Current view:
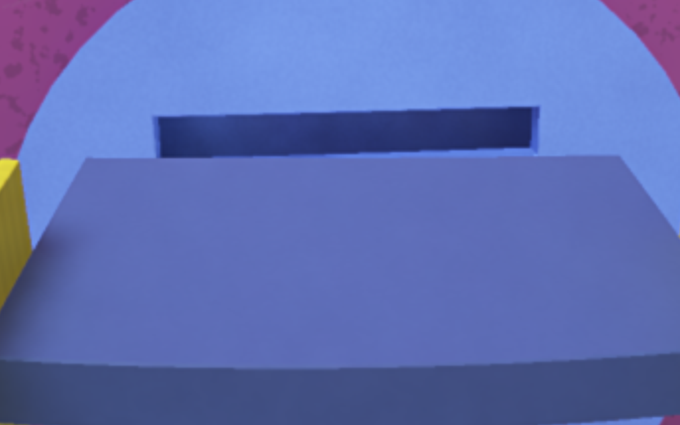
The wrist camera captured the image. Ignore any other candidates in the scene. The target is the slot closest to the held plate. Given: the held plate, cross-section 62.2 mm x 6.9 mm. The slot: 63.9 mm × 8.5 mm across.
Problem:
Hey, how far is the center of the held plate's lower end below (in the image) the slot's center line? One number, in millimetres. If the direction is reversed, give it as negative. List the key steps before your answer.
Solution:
Leading end at (354, 184), slot at (348, 137)
Gap along the axis ≈ 45.7 mm
Pushed straight in, it lands at (338, 99)
Its miss has a component of 38.2 px up in the image
Scale that way ≈ 5.97 px/mm
Offset = 38.2 / 5.97 = 6.4 mm
=> -6.4
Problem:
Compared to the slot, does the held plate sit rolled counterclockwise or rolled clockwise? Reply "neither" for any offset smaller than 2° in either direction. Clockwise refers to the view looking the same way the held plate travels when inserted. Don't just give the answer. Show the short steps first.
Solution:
Across its leading end, its midline runs from (89, 183) to (615, 180)
Matched to the slot, that would run from (89, 188) to (616, 176)
So it's rolled about 1° clockwise
=> neither
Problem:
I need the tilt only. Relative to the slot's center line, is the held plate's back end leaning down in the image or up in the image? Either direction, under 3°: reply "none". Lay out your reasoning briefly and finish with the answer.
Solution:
Leading end at (354, 184)
30 mm back along its center line: (366, 328)
If it were straight, that would be at (375, 290)
The difference has a component of 38.3 px down in the image
At about 10.47 px/mm, that's 38.3 / 10.47 = 3.7 mm
Its back end leans asin(3.7 / 30) = 7° that way, so its leading end points up in the image
=> down
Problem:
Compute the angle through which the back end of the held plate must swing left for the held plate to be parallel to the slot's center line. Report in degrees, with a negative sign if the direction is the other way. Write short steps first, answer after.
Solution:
Leading end at (354, 184)
30 mm back along its center line: (366, 328)
If it were straight, that would be at (375, 290)
The difference has a component of 8.1 px left
At about 11.65 px/mm, that's 8.1 / 11.65 = 0.7 mm
Its back end leans asin(0.7 / 30) = 1° that way, so its leading end points right
=> -1
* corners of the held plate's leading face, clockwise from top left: (86, 156), (618, 154), (612, 206), (92, 210)
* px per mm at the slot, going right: 6.1
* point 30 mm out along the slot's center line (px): (360, 194)
